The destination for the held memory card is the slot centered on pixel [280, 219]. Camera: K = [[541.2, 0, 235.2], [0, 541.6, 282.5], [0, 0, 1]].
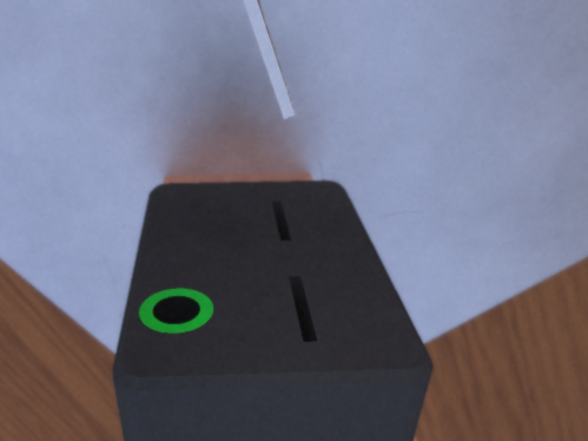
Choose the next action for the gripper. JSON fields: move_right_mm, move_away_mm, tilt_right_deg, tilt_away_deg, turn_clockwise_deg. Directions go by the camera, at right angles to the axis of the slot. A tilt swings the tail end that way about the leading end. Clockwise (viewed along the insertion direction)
{"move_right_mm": 0.5, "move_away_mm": 31.6, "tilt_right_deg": 21, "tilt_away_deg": 4, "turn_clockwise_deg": -3}
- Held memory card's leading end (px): (284, 97)
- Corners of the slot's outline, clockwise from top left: (271, 201), (281, 201), (291, 240), (280, 240)
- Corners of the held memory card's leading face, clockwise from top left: (275, 82), (284, 79), (295, 115), (284, 120)
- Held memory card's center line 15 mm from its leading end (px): (259, 21)
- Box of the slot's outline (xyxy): [271, 201, 291, 240]
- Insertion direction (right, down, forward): [0.00, 0.83, 0.56]
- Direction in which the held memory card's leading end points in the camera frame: [0.37, 0.76, 0.54]
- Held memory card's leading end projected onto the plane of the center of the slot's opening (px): (275, 279)
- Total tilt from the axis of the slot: 21 deg
